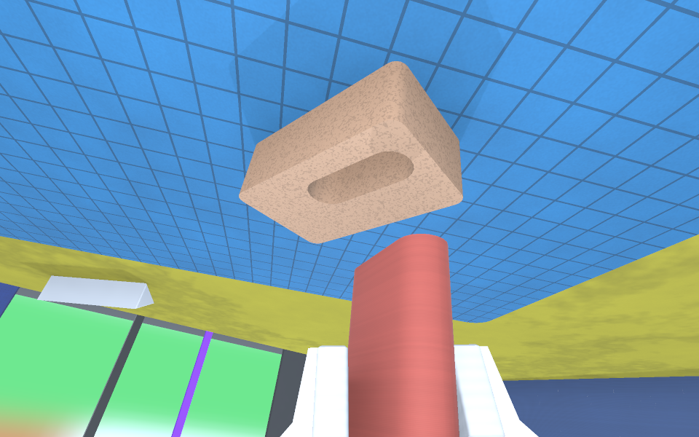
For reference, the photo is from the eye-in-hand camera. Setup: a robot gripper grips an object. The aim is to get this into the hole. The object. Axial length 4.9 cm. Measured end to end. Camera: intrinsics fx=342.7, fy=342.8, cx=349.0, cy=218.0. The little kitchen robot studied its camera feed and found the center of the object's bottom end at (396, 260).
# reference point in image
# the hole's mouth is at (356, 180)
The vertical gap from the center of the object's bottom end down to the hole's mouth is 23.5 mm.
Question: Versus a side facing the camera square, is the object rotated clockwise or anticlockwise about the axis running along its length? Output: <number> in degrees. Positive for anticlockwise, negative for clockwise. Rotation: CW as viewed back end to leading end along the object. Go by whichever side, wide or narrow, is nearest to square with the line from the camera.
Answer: -31.5

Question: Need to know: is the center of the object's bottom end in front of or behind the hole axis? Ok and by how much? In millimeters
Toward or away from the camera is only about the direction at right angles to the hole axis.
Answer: 6.6 mm behind

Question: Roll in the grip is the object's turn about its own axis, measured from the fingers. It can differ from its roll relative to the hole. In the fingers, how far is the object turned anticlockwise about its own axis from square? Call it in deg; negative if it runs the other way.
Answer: -25.4

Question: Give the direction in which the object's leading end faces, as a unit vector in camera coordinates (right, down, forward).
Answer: [0.09, -0.86, 0.49]

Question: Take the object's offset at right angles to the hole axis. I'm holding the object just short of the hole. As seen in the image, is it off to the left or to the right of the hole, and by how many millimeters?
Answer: To the right, 14.2 mm

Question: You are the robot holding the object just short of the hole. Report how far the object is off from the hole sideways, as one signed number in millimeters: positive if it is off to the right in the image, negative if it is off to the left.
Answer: +14.2 mm

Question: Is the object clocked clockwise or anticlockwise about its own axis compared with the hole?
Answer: anticlockwise

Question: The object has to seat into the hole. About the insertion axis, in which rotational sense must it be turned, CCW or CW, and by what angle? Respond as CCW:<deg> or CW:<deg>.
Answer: CW:25.6

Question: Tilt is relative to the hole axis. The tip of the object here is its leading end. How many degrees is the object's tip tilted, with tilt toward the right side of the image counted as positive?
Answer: -1.6°

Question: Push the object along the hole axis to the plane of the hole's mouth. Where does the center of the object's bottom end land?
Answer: (399, 196)

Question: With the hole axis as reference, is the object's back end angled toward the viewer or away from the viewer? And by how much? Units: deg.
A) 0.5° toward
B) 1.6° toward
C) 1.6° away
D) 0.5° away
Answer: C

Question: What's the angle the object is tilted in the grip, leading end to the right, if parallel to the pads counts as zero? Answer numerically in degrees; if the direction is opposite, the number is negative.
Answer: 5.5
